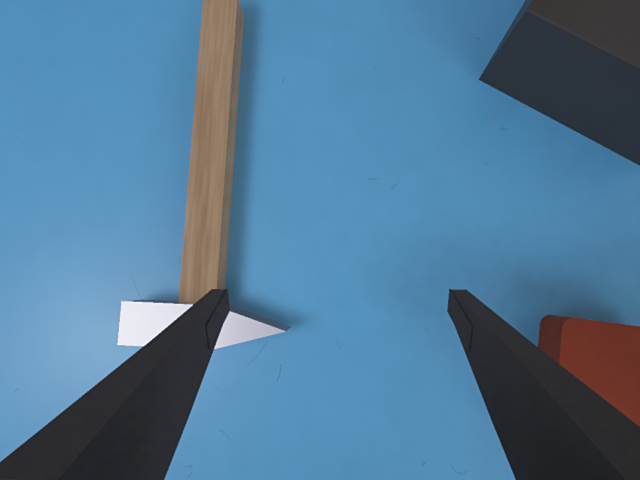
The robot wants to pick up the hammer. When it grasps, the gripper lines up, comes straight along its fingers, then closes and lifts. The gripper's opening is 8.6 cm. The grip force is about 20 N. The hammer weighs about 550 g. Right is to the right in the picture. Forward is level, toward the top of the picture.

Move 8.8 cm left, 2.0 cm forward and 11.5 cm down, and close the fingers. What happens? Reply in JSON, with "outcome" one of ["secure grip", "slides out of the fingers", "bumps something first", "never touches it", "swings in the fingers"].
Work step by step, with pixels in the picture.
Open fingertips: (147, 264) and (270, 264)
Their height above the table: 0.7 cm
Way in: clear.
The fingers overlap it by 1.7 cm from their tips.
Width at the pads: 2.4 cm
Once gripped, the pads press on it head-on.
Weight: about 550 g
Center of mass: (195, 301)
The pads can hold that.
Answer: {"outcome": "secure grip"}
